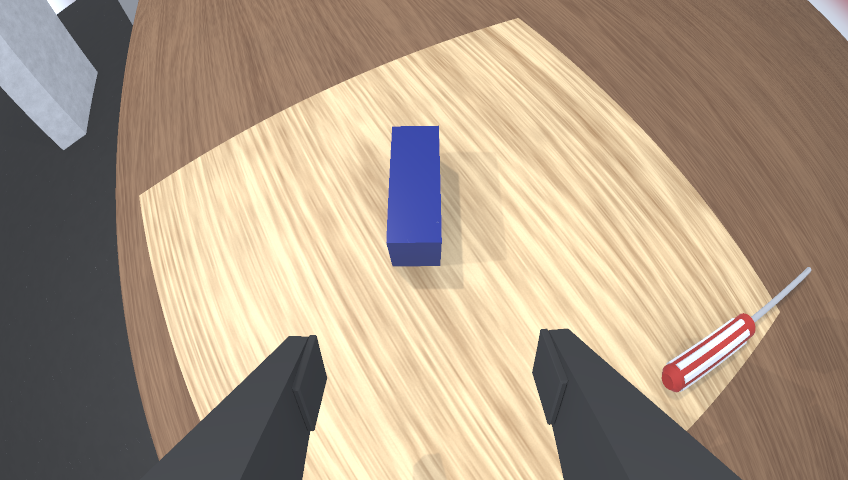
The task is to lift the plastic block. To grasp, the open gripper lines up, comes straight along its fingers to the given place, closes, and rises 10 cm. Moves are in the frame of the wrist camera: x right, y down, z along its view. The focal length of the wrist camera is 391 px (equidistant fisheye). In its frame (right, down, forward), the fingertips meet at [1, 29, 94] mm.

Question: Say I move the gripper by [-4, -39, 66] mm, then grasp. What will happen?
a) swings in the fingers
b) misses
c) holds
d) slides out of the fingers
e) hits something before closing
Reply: d

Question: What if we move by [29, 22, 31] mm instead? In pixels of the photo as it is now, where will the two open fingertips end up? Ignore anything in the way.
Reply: [434, 392] and [586, 380]

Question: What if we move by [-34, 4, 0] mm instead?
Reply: [207, 360] and [399, 369]

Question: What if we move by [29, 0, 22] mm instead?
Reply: [434, 337] and [599, 326]

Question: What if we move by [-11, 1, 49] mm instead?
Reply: [327, 321] and [471, 318]
